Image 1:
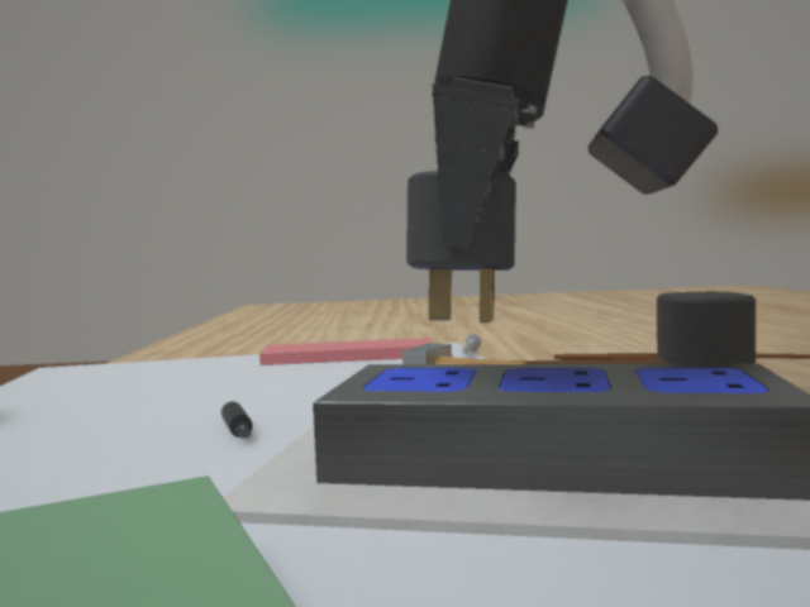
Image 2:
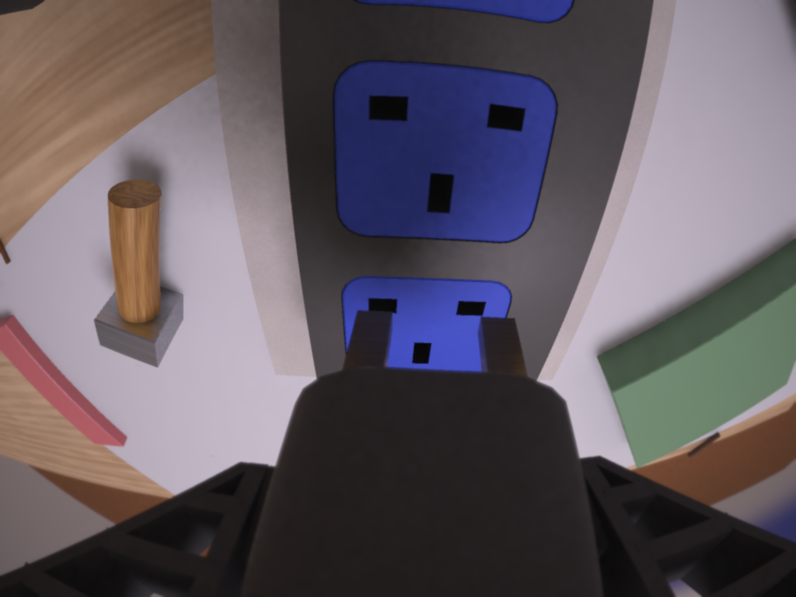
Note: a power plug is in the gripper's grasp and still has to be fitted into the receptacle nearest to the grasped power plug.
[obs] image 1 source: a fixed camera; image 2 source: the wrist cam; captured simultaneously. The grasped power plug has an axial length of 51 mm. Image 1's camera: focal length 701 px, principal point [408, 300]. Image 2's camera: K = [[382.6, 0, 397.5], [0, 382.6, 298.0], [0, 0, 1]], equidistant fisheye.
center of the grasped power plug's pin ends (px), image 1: [460, 320]
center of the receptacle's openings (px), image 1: [422, 378]
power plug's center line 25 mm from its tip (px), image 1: [461, 251]
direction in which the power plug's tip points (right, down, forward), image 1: [-0.02, 1.00, 0.01]
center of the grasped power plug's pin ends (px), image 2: [432, 357]
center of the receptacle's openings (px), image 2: [423, 334]
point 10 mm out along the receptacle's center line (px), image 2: [425, 363]
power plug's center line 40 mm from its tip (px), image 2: [424, 564]
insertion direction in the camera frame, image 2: [0.00, -0.64, 0.77]
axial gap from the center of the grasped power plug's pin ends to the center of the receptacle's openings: 21.0 mm
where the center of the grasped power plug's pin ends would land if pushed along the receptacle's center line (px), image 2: [426, 290]
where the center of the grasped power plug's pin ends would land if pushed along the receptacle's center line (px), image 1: [462, 378]
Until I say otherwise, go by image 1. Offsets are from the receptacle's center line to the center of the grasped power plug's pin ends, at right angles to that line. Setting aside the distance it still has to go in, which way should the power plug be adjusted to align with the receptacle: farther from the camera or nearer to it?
Farther
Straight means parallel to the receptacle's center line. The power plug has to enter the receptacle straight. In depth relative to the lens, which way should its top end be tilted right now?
Toward the lens
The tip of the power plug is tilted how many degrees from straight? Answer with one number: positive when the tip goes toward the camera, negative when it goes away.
+4°
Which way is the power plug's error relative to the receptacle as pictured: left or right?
Right
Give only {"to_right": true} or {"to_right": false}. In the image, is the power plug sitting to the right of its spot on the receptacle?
{"to_right": true}
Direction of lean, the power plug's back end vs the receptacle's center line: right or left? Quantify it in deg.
right, 3°
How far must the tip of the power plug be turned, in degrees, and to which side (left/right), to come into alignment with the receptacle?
3 degrees, right
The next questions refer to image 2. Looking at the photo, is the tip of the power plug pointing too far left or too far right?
It's pointing too far right.
